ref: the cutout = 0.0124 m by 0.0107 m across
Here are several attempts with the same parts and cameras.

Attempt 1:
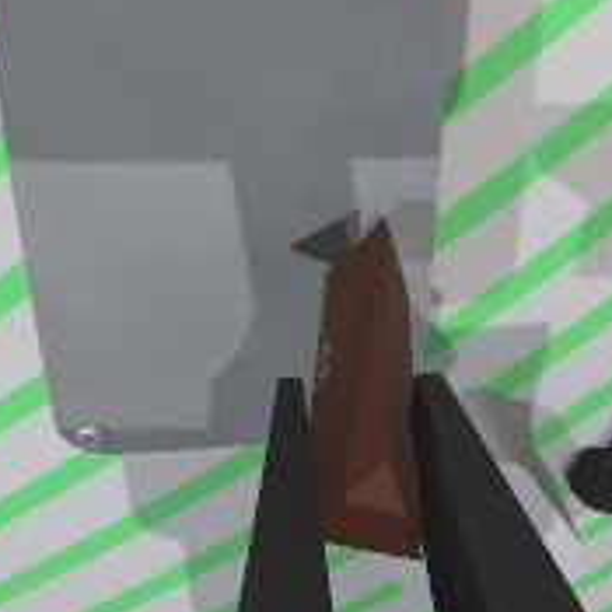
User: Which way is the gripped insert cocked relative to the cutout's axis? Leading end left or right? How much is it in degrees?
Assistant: right, 7 deg
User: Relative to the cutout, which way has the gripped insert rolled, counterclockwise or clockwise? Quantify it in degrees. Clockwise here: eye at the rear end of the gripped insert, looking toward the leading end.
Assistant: counterclockwise, 16 deg
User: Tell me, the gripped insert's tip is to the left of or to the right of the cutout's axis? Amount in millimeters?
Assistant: right, 4.6 mm
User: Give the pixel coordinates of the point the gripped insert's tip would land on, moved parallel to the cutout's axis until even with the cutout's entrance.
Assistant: (364, 230)

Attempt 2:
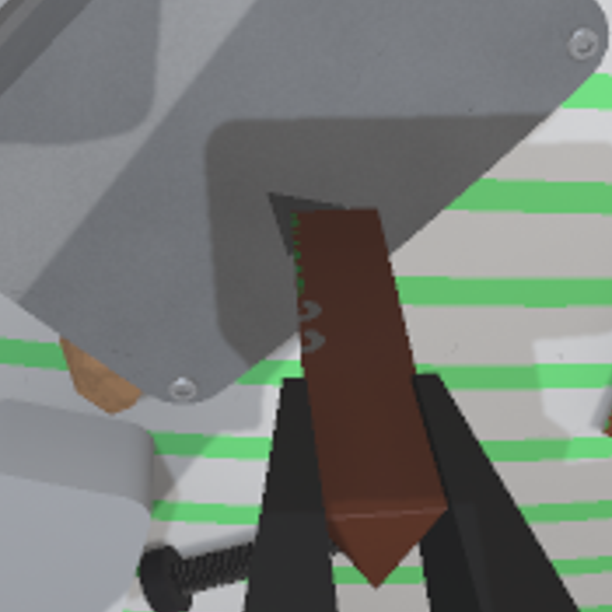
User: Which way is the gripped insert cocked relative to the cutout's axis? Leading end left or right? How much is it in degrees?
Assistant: right, 1 deg
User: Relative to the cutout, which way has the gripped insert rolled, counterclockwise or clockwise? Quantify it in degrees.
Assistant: counterclockwise, 16 deg
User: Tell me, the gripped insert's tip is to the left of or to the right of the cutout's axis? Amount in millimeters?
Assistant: right, 4.4 mm
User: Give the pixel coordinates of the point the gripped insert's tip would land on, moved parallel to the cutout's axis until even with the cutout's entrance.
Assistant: (327, 194)

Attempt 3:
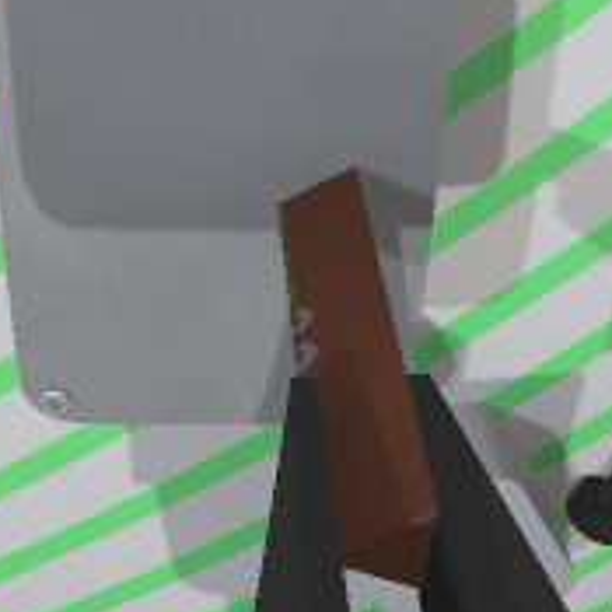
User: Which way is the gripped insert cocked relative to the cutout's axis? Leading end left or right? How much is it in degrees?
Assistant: 0 deg
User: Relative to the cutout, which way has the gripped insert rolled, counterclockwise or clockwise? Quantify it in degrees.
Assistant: 0 deg
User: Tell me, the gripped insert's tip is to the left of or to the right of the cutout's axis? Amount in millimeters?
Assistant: 0.0 mm
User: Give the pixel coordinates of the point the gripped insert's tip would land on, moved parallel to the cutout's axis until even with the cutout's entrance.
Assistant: (327, 203)

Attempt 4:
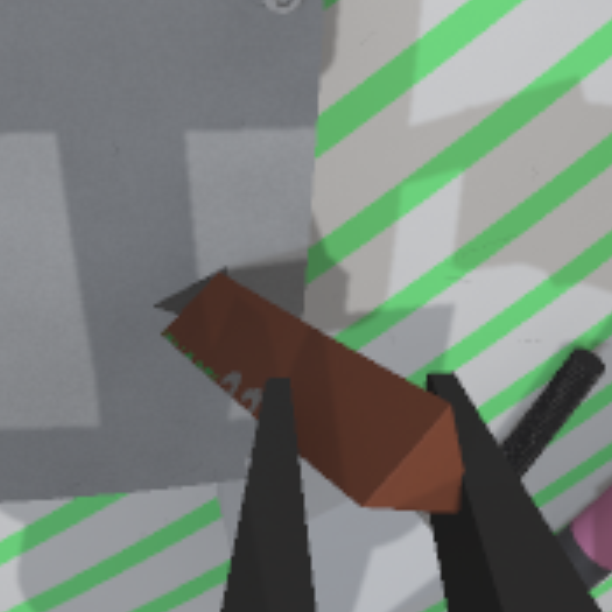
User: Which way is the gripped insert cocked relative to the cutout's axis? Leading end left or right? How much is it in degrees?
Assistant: left, 15 deg
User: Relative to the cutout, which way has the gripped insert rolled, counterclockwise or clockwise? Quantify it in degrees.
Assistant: counterclockwise, 8 deg
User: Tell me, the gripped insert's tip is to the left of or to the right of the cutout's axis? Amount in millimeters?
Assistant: 0.0 mm
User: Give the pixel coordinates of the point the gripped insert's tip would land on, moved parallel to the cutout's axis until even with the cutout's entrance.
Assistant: (201, 301)

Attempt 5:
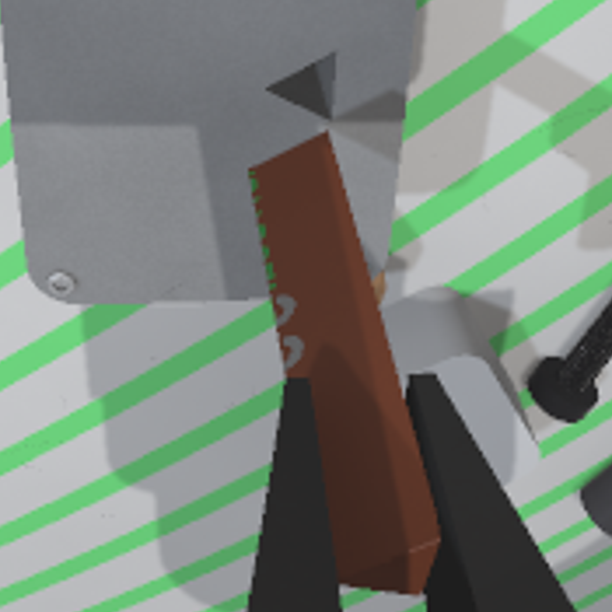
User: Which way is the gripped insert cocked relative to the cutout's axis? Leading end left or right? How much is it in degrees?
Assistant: 0 deg
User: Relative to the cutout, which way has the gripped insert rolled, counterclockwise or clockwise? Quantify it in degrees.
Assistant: 0 deg
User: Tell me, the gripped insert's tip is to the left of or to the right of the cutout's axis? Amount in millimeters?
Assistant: left, 4.4 mm
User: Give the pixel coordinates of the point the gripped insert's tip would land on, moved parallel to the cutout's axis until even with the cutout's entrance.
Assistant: (280, 88)

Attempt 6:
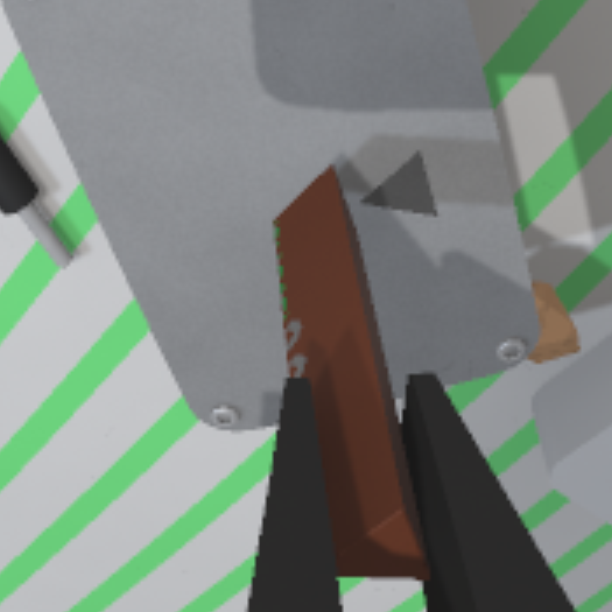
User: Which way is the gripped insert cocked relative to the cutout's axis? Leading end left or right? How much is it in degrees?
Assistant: left, 4 deg
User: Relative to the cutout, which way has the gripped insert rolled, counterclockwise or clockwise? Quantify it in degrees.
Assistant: counterclockwise, 1 deg
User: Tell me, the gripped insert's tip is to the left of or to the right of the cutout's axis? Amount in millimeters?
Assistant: left, 12.1 mm
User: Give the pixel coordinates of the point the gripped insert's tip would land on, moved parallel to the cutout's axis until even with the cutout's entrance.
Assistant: (318, 168)

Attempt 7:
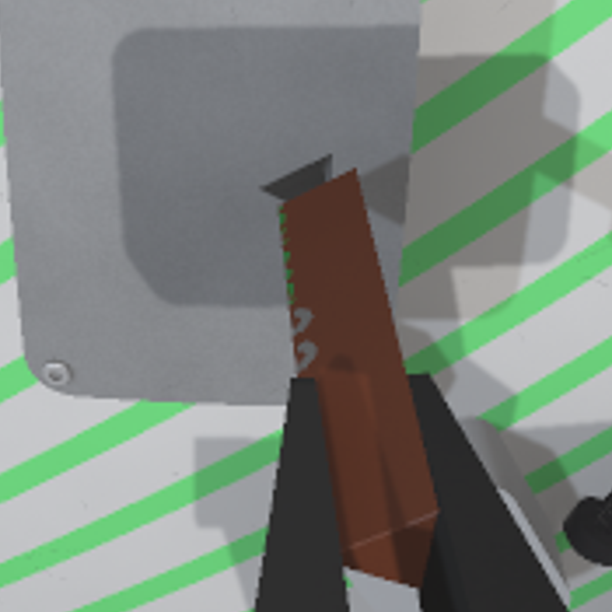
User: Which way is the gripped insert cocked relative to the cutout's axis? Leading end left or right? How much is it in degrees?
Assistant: left, 3 deg
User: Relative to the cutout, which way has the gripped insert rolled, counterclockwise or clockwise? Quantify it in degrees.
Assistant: 0 deg
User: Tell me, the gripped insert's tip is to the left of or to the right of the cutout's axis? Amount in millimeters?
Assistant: right, 2.8 mm
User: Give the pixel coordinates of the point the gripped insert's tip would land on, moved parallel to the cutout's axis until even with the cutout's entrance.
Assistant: (324, 164)
